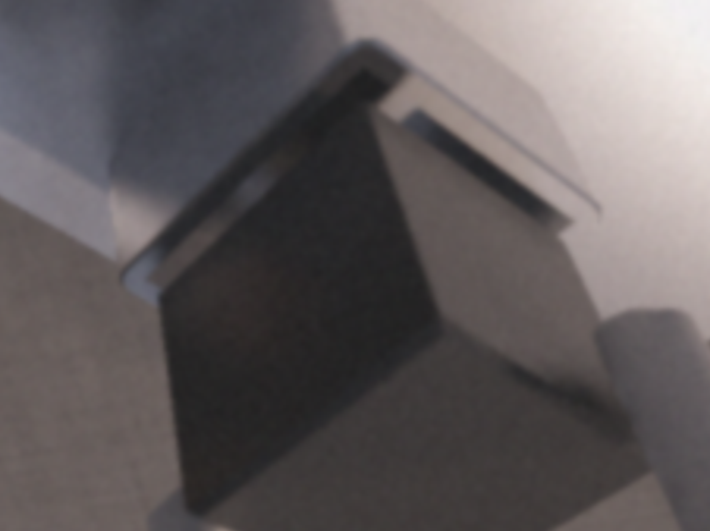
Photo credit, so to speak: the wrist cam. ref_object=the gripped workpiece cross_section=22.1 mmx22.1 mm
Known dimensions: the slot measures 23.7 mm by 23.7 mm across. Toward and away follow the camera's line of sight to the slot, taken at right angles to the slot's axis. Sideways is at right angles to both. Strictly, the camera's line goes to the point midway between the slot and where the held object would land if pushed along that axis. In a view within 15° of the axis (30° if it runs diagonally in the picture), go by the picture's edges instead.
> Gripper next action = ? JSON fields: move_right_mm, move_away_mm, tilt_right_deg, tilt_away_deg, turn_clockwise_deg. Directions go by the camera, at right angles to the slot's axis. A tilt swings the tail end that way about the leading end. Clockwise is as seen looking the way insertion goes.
{"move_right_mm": 0.3, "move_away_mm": -0.1, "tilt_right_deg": 0, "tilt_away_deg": 0, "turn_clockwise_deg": 0}
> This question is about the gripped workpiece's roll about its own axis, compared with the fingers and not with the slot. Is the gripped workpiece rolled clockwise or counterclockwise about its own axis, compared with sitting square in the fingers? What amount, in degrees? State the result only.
Counterclockwise, 21 degrees
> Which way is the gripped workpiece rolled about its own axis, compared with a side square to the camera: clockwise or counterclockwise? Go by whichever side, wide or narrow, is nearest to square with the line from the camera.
Counterclockwise
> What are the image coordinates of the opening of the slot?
(355, 251)
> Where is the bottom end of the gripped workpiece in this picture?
(354, 262)
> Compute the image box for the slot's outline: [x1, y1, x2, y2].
[143, 66, 576, 395]
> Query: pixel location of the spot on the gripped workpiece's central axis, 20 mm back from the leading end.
(411, 454)
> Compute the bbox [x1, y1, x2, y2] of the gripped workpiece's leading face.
[169, 104, 547, 389]
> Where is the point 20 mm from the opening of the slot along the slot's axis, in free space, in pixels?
(411, 439)
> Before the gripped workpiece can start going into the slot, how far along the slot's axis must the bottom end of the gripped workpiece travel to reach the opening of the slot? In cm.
0.12 cm
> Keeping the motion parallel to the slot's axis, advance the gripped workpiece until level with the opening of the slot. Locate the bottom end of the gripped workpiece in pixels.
(351, 253)
